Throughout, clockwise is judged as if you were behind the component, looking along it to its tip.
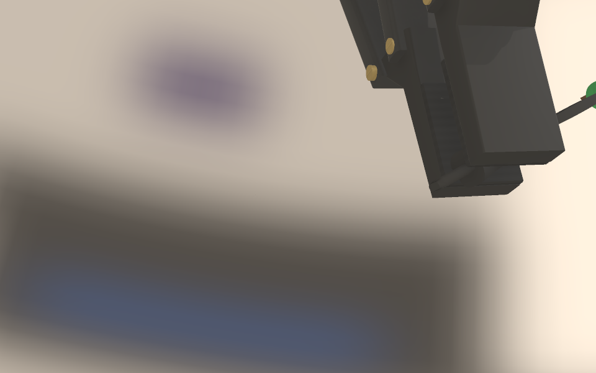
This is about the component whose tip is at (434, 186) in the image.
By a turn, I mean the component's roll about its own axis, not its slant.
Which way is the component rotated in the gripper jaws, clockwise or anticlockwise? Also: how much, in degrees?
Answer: 10° anticlockwise
